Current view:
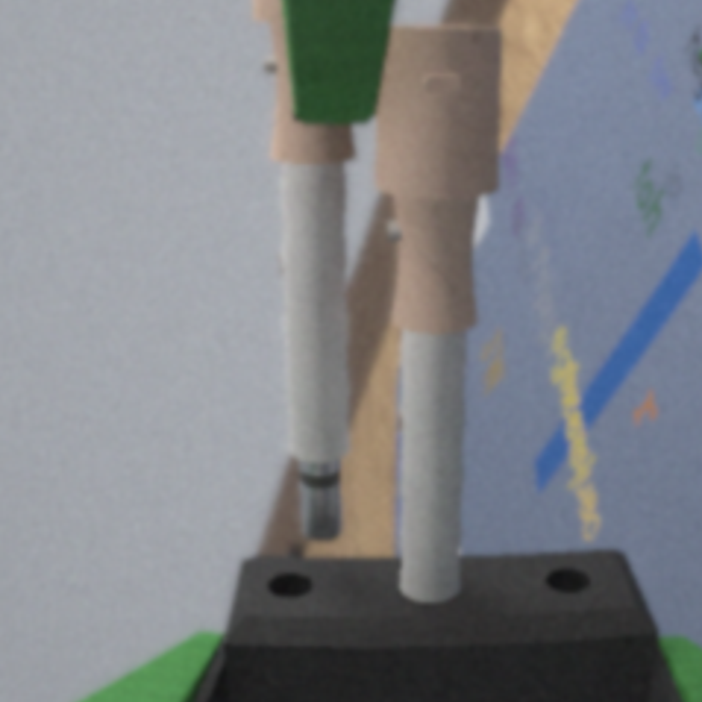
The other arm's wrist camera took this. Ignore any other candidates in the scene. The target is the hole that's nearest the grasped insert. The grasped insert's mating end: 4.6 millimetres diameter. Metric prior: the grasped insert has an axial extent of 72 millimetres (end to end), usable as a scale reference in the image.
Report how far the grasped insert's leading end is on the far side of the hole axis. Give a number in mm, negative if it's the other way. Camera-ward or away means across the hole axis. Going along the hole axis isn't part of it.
3
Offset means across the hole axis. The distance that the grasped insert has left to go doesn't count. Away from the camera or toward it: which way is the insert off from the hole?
away
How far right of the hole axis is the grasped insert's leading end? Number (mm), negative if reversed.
4
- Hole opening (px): (290, 585)
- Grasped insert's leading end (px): (322, 532)
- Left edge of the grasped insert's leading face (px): (302, 533)
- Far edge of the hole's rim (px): (290, 572)
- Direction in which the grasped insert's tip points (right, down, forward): [-0.01, 0.98, 0.18]
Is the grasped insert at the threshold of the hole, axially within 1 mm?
No
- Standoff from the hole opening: 5 mm
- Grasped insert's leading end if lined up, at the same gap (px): (288, 549)
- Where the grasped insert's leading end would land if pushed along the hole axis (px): (323, 567)
